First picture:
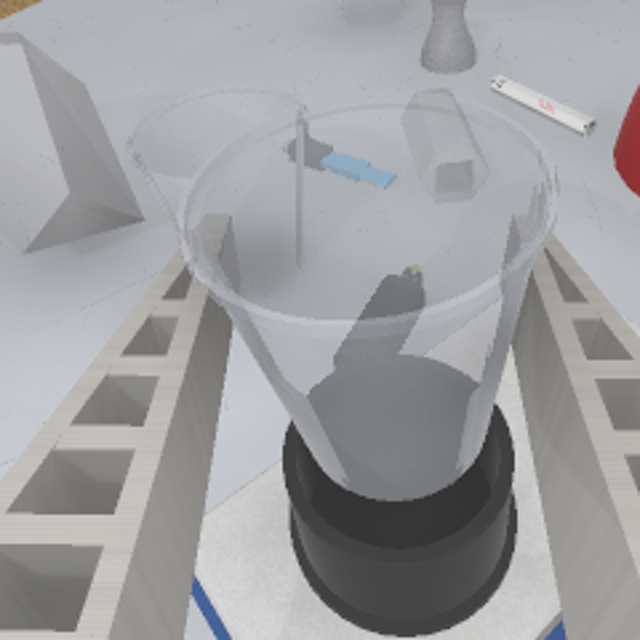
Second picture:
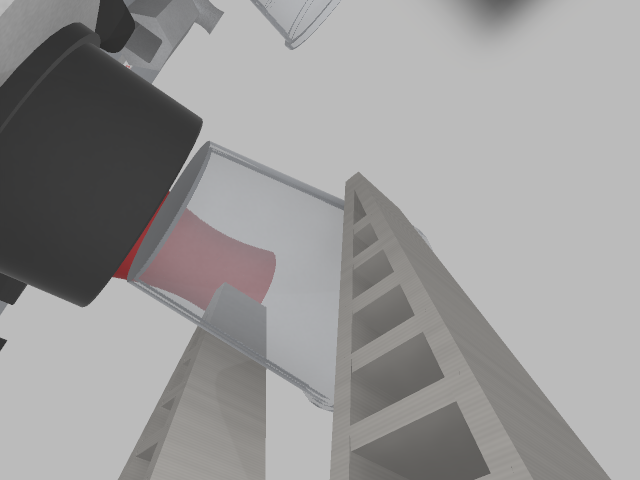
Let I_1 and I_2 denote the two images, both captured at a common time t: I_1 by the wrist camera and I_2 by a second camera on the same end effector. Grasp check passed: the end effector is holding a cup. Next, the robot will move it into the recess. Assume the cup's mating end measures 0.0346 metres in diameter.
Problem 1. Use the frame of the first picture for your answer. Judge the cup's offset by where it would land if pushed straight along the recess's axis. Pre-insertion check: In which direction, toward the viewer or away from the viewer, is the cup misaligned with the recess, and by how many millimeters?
Away from the viewer, 4.0 mm
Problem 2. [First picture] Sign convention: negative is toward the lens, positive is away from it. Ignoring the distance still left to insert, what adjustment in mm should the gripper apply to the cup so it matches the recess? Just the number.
-4.0
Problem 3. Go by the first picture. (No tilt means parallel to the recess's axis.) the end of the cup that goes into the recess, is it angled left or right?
right
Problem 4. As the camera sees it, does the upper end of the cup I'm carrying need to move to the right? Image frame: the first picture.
Yes
